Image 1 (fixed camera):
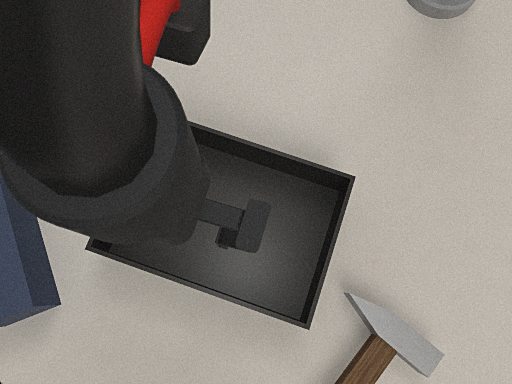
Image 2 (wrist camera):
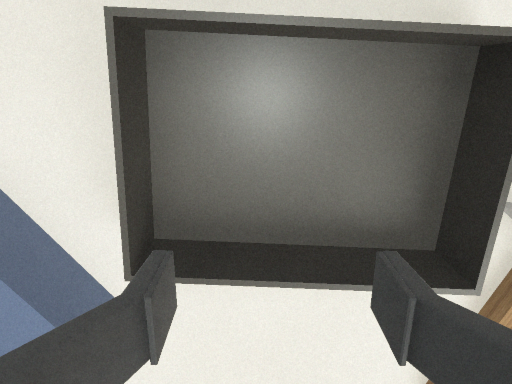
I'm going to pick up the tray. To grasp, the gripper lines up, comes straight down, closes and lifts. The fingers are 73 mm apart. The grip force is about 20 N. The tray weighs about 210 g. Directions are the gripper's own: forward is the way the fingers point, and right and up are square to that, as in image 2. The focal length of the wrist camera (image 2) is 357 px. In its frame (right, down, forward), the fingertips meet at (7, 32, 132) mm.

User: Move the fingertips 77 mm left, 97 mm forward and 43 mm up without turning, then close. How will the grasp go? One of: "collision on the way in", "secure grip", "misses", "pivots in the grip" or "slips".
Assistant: secure grip
